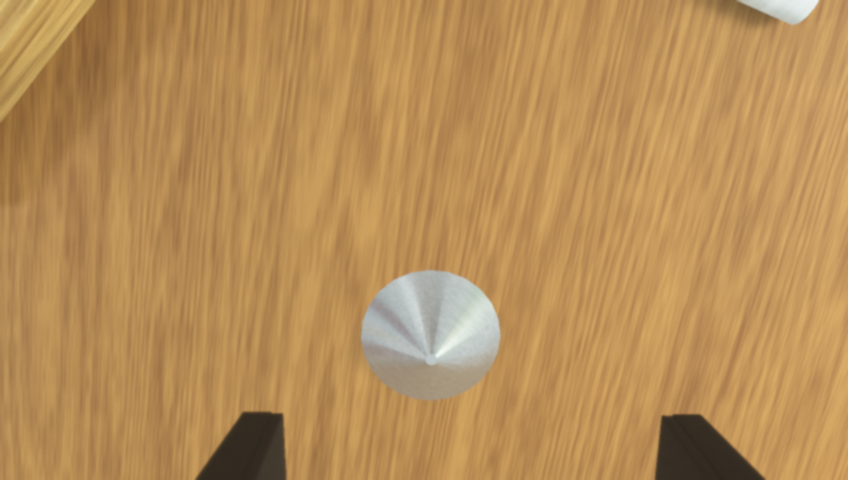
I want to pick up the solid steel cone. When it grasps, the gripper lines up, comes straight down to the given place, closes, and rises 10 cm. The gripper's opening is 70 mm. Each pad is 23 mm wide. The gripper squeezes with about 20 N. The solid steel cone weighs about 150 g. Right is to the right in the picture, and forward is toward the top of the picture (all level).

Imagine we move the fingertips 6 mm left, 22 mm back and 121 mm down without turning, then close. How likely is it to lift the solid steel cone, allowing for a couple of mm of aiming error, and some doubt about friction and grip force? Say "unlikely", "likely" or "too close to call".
unlikely
